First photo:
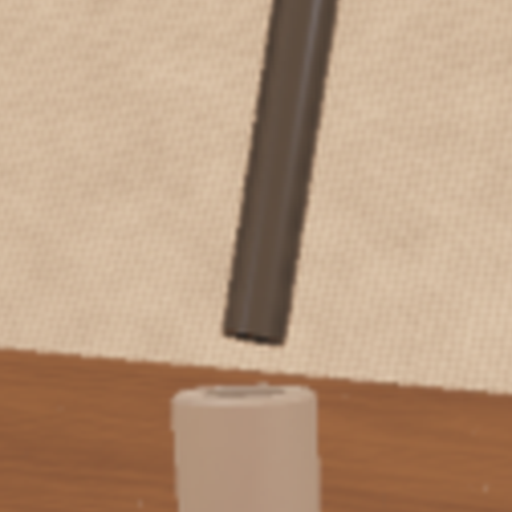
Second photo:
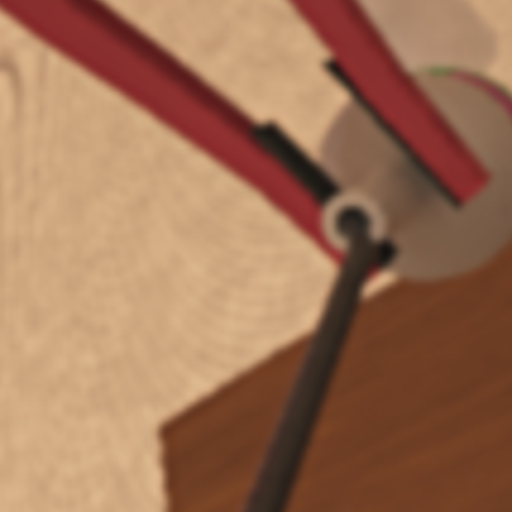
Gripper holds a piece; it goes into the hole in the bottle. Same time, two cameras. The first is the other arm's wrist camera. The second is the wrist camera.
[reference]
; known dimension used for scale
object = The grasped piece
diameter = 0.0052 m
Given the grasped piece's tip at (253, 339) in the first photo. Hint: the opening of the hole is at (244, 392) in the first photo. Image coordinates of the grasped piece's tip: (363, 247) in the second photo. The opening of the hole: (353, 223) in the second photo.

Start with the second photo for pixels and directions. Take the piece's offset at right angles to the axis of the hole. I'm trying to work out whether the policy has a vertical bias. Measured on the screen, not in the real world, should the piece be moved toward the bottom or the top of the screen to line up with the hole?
Top
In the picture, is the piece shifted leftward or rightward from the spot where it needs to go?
It's shifted rightward.
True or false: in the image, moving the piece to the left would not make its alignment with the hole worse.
True
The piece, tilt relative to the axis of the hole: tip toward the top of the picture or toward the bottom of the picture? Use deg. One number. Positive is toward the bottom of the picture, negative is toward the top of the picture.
-16.9
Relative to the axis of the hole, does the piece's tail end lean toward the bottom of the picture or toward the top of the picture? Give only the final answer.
down
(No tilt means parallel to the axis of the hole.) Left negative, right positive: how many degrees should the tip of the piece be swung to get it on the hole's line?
2.7°
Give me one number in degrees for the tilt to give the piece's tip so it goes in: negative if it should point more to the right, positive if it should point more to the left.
-2.7°
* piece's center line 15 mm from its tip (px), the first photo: (283, 146)
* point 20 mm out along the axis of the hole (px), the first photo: (230, 114)
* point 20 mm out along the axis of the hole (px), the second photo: (324, 243)
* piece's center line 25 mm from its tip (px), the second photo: (335, 320)
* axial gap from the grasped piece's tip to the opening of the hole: 4 mm
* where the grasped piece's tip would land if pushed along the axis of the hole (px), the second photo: (368, 243)
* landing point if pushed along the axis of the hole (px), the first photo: (255, 386)
